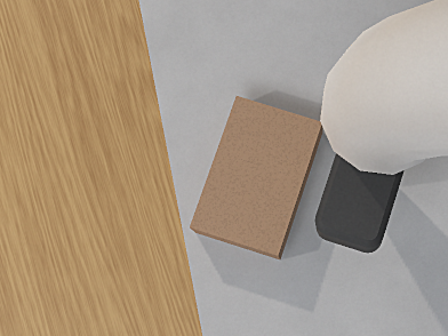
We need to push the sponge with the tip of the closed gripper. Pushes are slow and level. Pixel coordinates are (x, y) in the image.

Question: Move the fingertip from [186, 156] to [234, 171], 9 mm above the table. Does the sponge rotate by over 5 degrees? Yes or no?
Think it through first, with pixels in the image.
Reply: In the image, it goes mostly right.
The center of mass is at [258, 177].
The push's line passes through the center of mass.
Pushing right, through the center of mass, slides it with almost no turn.
Answer: No
